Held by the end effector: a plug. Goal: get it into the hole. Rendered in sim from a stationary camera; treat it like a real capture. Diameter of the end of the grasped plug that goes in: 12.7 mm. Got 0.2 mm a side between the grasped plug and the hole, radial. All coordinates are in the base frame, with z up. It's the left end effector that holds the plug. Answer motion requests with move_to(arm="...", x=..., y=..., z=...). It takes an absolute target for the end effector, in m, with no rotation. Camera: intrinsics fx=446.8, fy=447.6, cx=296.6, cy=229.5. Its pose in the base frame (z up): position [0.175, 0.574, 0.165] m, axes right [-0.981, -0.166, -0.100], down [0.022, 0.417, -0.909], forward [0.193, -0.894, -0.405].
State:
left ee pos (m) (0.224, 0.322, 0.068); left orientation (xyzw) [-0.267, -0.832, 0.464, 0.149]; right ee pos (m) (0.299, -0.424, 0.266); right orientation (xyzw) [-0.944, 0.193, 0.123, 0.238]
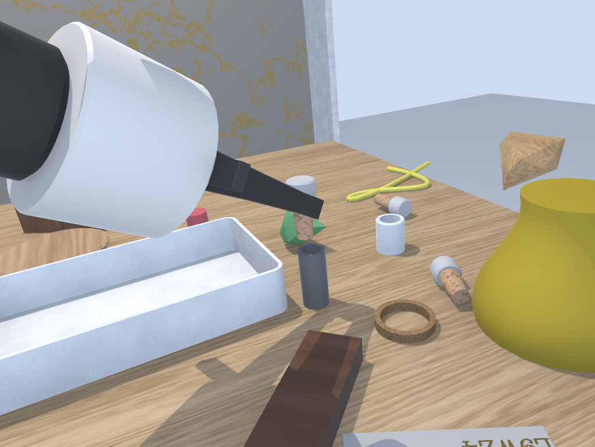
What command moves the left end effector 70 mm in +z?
move_to(arm="left", x=0.224, y=0.322, z=0.138)
